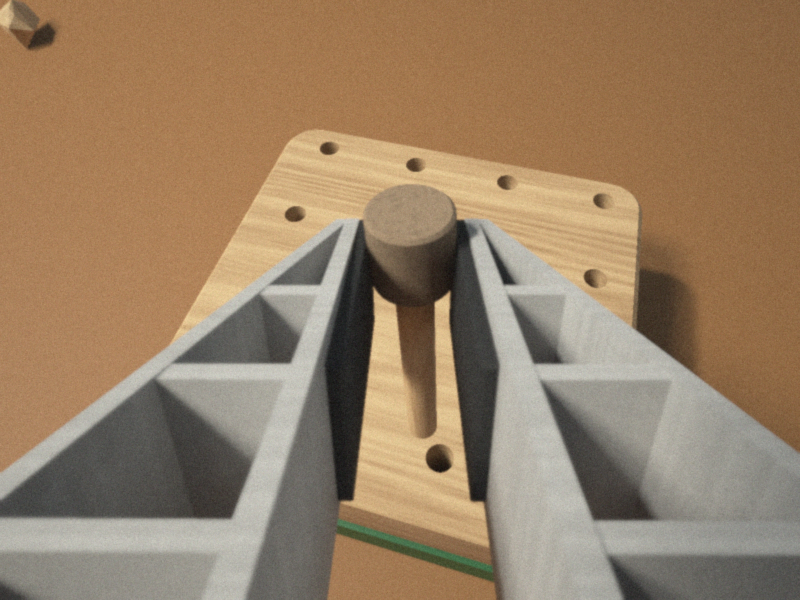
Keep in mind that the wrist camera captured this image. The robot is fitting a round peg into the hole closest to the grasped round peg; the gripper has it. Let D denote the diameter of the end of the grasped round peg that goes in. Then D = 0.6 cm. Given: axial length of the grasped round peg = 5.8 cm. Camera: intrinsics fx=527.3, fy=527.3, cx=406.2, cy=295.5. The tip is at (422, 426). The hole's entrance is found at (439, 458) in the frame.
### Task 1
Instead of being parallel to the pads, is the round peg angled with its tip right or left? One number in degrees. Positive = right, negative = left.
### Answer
3
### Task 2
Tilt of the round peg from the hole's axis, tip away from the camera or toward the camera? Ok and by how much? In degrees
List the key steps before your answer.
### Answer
Tip at (422, 426)
50 mm back along its center line: (412, 253)
If it were straight, that would be at (429, 296)
The difference has a component of 44.2 px away from the camera
At about 6.2 px/mm, that's 44.2 / 6.2 = 7.1 mm
Its top leans asin(7.1 / 50) = 8° that way, so its tip points toward the camera
Answer: toward, 8°
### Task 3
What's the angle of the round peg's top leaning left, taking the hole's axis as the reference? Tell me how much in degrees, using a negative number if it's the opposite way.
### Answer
4
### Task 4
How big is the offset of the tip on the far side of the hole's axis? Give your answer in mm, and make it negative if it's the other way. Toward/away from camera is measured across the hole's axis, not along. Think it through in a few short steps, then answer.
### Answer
Tip at (422, 426), hole at (439, 458)
Gap along the axis ≈ 17.5 mm
Pushed straight in, it lands at (421, 450)
Its miss has a component of 5.1 px away from the camera
Scale that way ≈ 4.26 px/mm
Offset = 5.1 / 4.26 = 1.2 mm
Answer: 1.2
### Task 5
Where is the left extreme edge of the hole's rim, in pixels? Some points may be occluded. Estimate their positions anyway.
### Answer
(425, 456)
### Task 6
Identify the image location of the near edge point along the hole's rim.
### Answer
(438, 472)
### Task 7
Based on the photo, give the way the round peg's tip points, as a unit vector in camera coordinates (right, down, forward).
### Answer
[0.05, 0.66, 0.75]
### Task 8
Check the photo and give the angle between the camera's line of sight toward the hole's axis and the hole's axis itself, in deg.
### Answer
16°
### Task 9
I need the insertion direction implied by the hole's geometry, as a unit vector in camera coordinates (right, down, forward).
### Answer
[0.01, 0.54, 0.84]
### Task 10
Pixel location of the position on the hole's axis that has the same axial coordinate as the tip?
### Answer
(443, 434)
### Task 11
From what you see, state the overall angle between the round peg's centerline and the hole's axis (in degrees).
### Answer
9°
